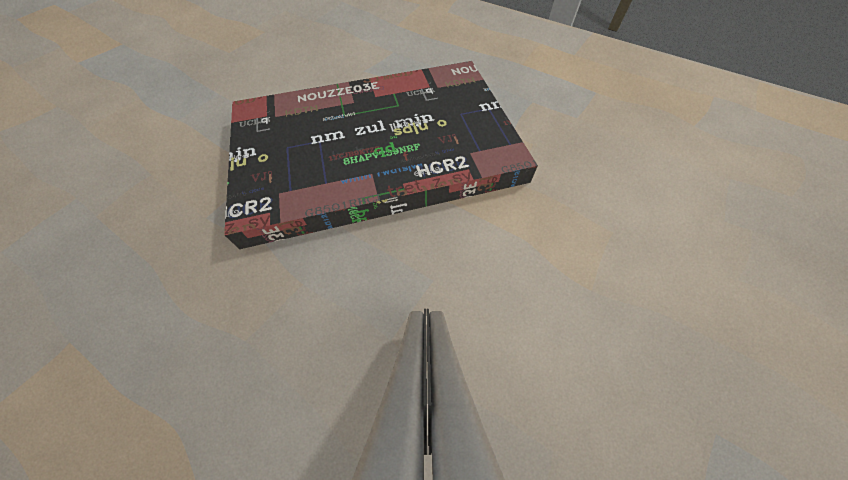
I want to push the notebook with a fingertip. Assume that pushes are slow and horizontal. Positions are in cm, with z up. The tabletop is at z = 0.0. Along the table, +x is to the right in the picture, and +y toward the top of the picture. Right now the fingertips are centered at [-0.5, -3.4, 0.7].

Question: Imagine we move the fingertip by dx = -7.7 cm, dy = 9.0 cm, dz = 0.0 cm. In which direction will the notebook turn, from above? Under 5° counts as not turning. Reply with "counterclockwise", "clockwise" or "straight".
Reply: clockwise
